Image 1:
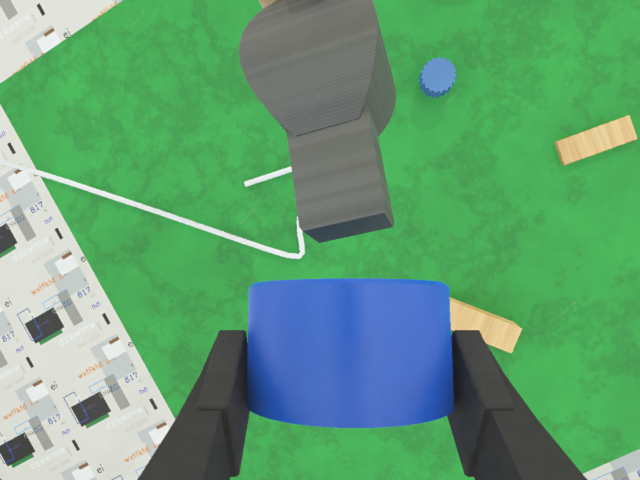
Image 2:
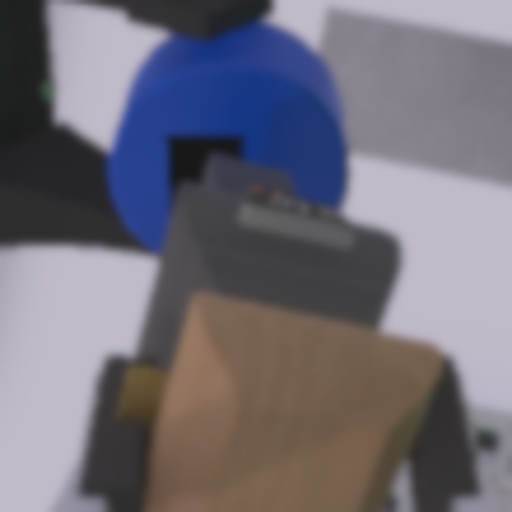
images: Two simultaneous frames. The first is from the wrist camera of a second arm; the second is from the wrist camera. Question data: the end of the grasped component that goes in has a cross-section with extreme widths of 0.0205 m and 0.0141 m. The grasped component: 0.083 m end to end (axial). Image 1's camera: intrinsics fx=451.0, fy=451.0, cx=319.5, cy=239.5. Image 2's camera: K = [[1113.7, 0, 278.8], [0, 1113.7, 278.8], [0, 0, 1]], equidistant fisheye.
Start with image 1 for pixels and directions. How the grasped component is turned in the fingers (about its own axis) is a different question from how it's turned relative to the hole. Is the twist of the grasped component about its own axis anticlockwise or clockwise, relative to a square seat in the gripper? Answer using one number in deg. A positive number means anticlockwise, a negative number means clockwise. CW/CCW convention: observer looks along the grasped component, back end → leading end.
-16.3

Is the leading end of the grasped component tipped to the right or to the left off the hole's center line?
Right

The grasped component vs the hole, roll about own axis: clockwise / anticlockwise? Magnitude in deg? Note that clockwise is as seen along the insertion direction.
Clockwise, 16.8°

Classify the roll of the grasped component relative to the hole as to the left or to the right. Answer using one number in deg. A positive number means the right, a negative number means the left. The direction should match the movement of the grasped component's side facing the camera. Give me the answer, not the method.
-16.8

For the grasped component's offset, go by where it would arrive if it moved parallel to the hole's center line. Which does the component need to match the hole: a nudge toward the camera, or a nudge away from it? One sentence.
It needs a nudge toward the camera.

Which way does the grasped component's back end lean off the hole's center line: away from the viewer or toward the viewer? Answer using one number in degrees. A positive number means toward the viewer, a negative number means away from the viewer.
-6.1
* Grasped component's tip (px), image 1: [349, 229]
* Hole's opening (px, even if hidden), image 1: [356, 283]
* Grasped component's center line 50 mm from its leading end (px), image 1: [320, 53]
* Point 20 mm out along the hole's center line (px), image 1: [355, 196]
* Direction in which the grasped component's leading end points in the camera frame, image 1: [0.14, 0.96, -0.26]
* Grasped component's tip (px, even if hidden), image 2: [233, 214]
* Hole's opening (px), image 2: [206, 185]
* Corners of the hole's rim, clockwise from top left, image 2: [166, 135], [244, 134], [246, 233], [171, 233]
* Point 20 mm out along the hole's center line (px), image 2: [200, 238]
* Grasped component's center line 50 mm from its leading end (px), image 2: [262, 345]
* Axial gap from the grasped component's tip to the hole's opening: 1.34 cm
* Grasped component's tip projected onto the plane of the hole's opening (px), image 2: [236, 179]
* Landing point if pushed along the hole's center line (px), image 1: [349, 284]

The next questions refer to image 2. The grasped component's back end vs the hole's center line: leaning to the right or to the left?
Right
